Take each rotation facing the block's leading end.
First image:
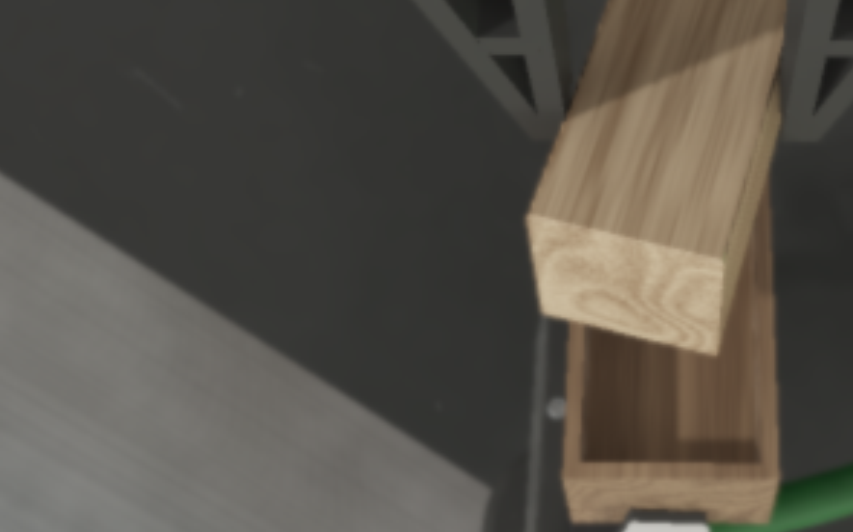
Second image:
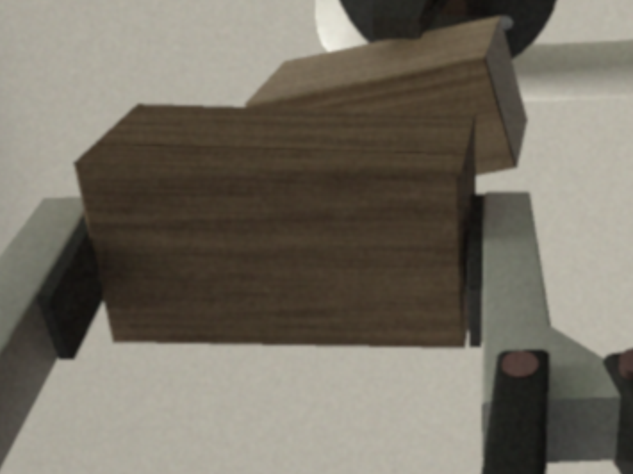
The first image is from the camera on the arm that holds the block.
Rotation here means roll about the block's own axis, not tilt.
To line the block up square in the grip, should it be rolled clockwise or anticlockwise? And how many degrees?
Clockwise, 15°
